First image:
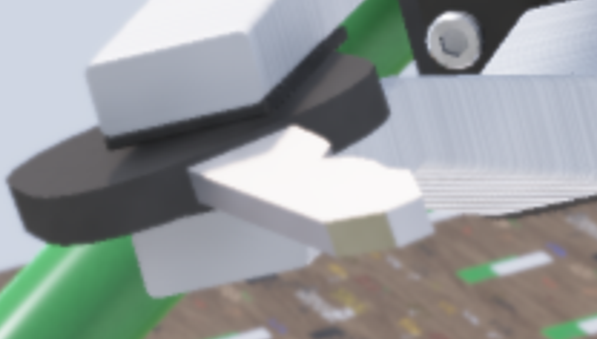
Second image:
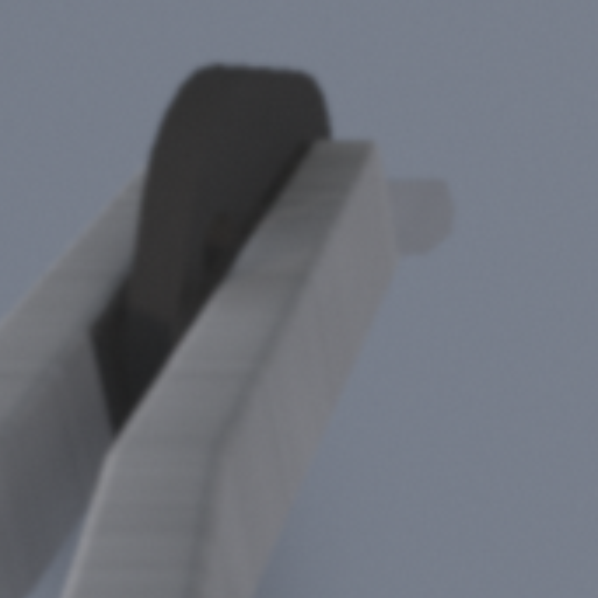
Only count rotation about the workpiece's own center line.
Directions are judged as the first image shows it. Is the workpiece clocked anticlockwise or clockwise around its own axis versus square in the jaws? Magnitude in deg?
4° anticlockwise

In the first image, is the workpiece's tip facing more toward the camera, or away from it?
Toward
